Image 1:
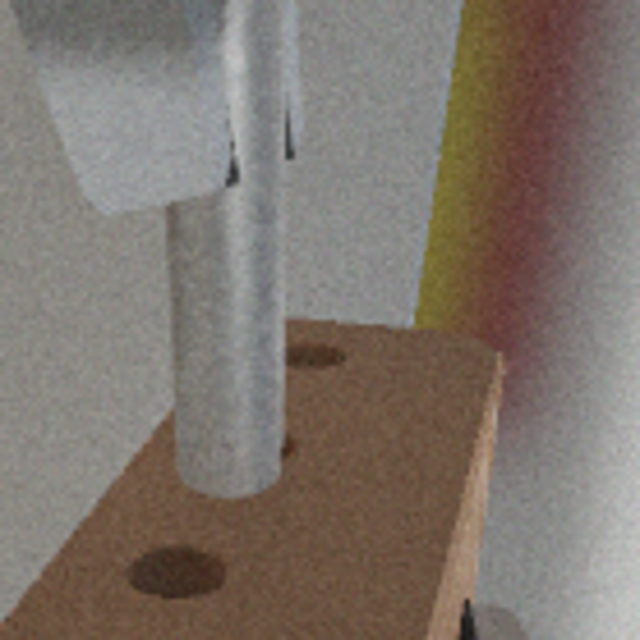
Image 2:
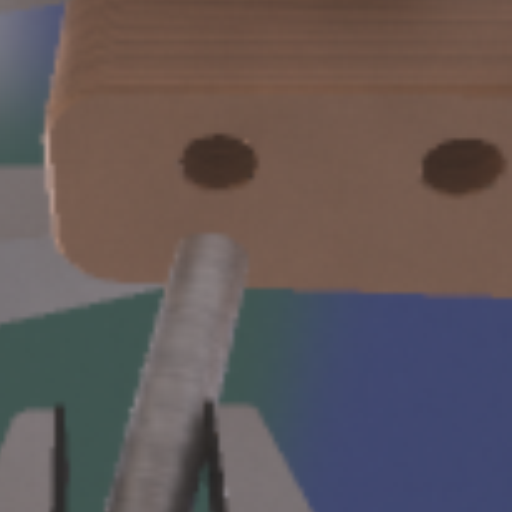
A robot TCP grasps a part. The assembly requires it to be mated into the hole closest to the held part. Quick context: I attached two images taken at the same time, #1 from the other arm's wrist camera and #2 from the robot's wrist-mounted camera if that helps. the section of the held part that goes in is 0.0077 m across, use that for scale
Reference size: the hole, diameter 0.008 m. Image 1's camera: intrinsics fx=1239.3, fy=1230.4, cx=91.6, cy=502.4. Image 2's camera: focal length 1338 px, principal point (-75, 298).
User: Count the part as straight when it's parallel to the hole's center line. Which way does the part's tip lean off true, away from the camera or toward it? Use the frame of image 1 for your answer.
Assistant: Away
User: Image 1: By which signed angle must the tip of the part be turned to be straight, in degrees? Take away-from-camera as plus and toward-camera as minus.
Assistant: -8°
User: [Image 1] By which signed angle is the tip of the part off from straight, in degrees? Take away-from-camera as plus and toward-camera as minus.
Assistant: +8°
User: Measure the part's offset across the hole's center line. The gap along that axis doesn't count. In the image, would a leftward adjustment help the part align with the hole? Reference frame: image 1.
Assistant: Yes
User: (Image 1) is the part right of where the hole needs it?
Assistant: yes
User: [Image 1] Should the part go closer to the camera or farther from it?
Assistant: Farther
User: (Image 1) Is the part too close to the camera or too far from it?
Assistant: Too close
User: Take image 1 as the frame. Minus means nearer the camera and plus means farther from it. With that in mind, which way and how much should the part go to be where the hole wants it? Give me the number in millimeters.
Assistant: +1.3 mm
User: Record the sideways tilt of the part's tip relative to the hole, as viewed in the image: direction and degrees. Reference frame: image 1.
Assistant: Right, 2°
